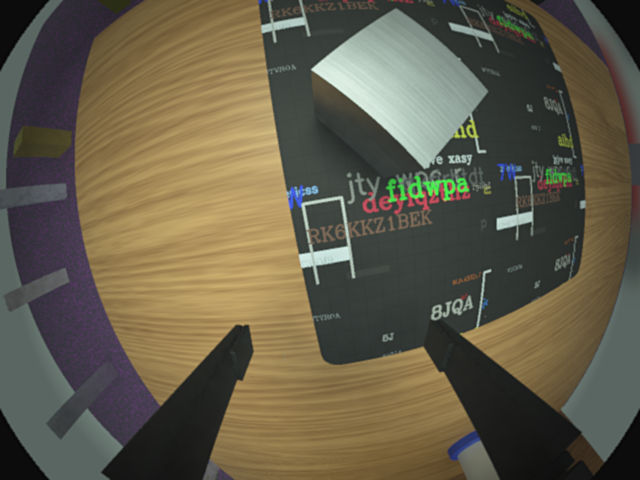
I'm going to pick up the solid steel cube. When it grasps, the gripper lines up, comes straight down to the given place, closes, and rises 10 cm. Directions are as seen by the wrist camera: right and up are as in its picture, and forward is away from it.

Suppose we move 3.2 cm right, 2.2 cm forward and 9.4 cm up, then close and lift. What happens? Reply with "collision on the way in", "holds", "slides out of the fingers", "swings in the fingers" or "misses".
slides out of the fingers

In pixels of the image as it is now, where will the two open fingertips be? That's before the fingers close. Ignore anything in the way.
(320, 152) and (455, 162)

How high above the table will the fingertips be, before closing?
2.0 cm

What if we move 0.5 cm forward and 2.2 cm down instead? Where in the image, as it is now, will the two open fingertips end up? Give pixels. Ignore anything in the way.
(258, 370) and (416, 365)

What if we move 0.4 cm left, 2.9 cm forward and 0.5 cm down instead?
(259, 325) and (399, 323)

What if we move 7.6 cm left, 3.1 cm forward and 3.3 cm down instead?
(172, 347) and (281, 363)

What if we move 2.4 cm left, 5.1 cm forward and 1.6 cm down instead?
(241, 326) and (360, 329)
